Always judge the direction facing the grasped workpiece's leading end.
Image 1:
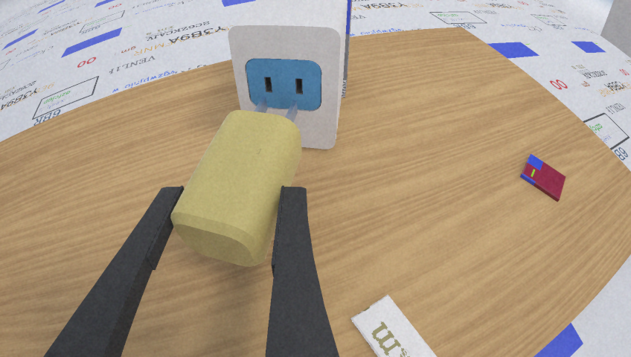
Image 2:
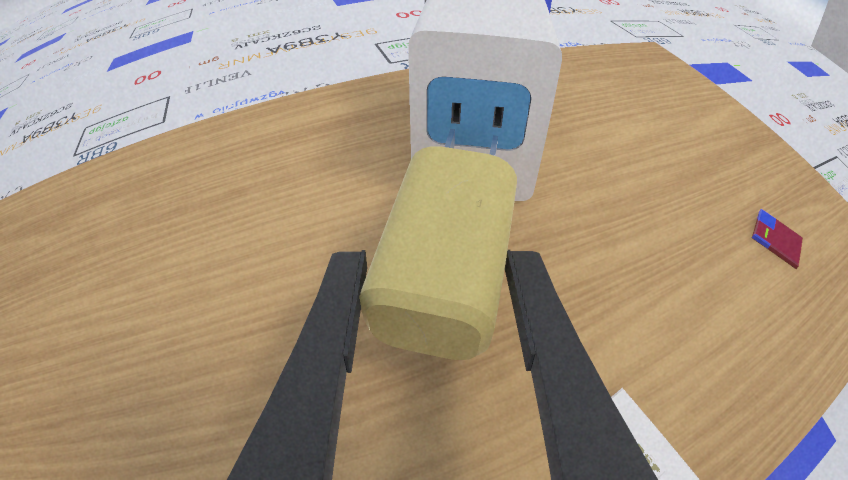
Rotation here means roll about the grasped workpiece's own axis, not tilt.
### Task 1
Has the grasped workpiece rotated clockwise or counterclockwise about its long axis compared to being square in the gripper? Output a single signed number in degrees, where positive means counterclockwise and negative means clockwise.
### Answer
0
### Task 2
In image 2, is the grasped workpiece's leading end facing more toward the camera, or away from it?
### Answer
Away
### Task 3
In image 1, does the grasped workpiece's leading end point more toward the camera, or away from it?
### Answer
Away
